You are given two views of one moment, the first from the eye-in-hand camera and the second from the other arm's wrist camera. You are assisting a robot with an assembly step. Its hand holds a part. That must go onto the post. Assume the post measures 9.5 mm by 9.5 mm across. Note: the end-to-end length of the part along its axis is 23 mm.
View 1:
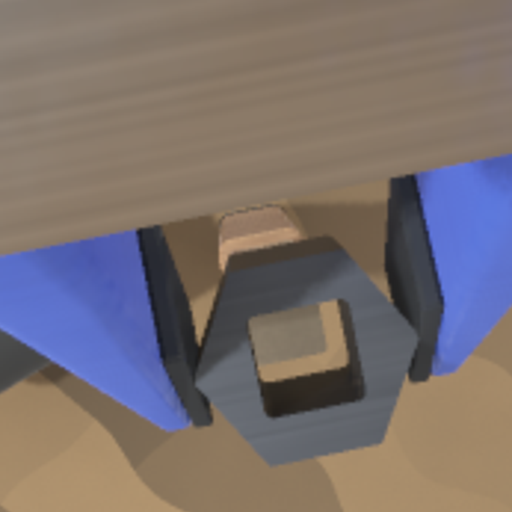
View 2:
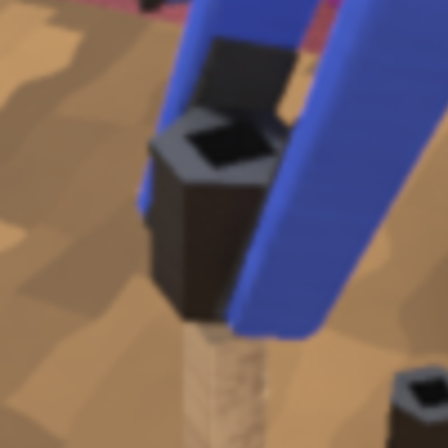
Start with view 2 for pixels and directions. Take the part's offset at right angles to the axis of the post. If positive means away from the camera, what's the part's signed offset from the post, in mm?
-1.7 mm

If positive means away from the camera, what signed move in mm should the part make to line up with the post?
+1.7 mm
